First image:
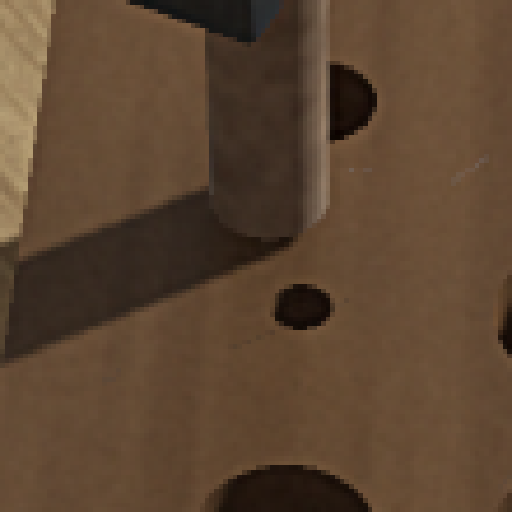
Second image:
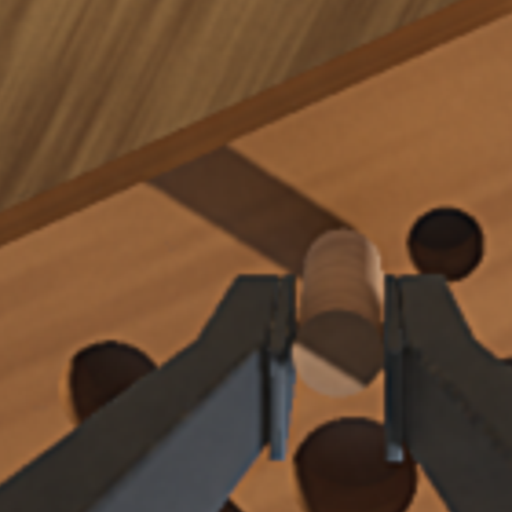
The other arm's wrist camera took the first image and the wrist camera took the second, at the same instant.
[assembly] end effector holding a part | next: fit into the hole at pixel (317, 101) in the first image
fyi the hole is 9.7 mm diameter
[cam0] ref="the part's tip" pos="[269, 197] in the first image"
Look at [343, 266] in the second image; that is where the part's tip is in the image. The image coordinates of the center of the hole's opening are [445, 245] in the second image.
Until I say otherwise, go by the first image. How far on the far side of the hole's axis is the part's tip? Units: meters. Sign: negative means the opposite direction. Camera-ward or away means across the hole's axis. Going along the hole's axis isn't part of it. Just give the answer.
-0.0121
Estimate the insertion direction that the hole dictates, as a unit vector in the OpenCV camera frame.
[0.00, 0.63, 0.77]
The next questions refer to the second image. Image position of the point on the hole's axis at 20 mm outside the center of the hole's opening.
[452, 287]
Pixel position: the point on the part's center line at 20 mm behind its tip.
[340, 310]
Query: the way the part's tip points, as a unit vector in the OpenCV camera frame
[0.00, -0.28, 0.96]
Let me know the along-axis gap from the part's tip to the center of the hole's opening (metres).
0.0012 m
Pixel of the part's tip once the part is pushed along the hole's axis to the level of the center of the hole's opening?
[343, 263]
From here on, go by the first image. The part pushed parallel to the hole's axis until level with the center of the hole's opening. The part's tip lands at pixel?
[270, 208]
